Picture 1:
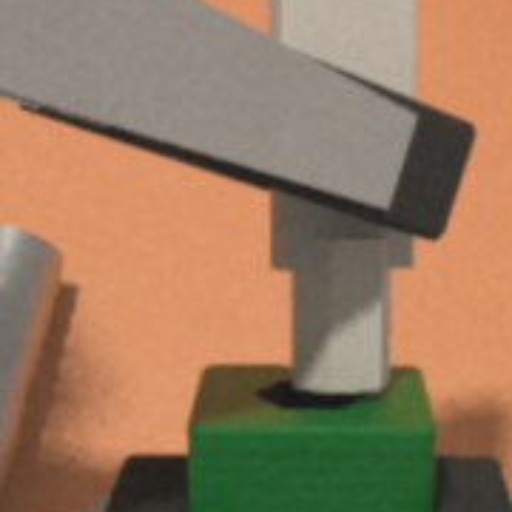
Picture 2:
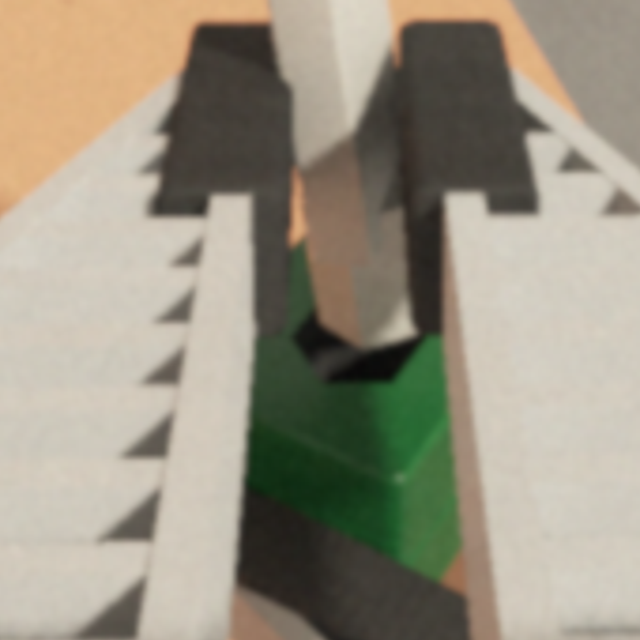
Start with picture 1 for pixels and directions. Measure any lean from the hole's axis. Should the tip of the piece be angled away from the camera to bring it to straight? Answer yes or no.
yes
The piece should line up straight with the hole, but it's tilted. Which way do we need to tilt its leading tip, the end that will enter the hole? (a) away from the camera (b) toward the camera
a
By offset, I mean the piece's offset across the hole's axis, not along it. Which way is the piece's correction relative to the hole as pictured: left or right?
Left
